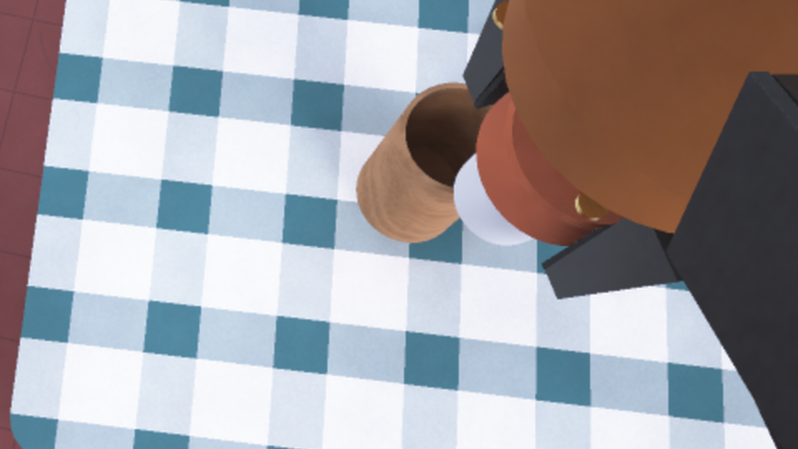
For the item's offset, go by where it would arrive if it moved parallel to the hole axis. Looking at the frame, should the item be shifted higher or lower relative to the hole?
Higher
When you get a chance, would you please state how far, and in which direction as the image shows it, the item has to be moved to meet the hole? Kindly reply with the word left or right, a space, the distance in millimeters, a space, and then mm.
left 5.3 mm
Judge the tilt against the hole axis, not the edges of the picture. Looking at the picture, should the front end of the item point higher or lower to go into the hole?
lower
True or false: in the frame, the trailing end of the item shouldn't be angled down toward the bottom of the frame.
True
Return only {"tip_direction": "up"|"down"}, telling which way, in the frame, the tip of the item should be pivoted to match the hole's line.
{"tip_direction": "down"}
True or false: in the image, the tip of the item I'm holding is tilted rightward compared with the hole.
False
